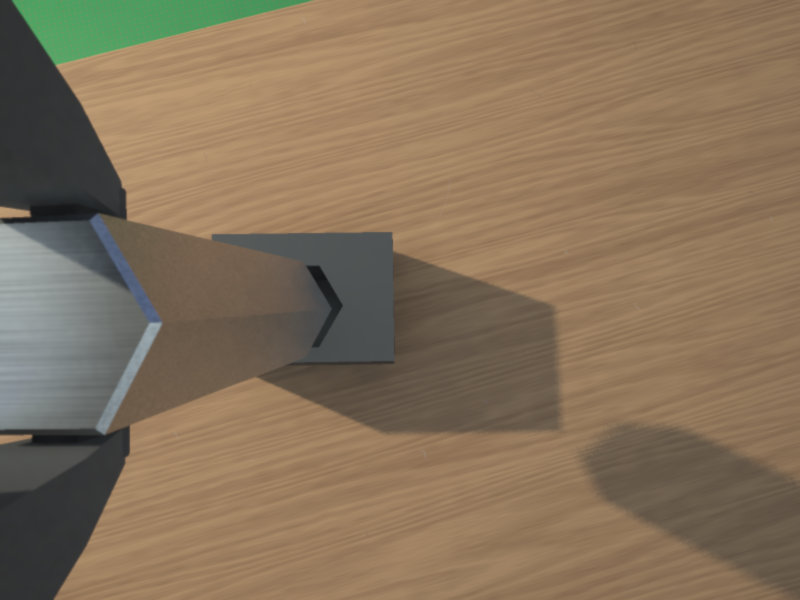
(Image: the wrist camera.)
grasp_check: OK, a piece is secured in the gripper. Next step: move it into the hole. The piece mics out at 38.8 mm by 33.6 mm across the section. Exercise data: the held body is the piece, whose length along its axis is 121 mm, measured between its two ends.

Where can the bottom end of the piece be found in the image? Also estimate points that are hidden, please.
(278, 310)
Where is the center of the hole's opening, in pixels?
(295, 306)
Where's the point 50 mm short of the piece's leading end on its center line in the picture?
(222, 313)
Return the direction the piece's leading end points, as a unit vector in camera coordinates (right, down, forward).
[0.10, 0.00, 1.00]
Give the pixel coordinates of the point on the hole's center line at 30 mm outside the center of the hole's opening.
(281, 295)
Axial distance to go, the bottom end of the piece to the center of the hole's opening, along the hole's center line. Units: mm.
Unclear from nearly end-on: about 28 to 53 mm. A side view would help.
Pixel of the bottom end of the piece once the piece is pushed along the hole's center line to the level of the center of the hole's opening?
(294, 320)
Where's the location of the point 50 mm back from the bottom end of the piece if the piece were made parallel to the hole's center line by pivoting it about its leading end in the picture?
(242, 286)
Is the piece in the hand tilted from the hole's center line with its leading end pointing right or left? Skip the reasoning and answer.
right
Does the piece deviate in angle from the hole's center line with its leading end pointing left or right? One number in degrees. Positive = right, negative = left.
+6.0
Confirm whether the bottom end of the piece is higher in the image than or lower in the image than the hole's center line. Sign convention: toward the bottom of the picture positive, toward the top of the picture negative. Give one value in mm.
+5.6
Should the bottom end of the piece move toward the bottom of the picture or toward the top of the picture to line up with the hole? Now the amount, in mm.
up, 5.6 mm
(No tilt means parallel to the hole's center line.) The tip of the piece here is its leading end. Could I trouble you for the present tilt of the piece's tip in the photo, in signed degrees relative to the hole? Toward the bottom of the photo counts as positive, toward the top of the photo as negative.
-8.3°
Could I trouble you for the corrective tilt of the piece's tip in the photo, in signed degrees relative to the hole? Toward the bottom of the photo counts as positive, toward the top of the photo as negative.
+8.3°
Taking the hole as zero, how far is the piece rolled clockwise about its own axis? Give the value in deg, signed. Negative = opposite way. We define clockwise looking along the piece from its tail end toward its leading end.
-0.3
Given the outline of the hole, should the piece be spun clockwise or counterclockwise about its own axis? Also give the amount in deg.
clockwise, 0.3°
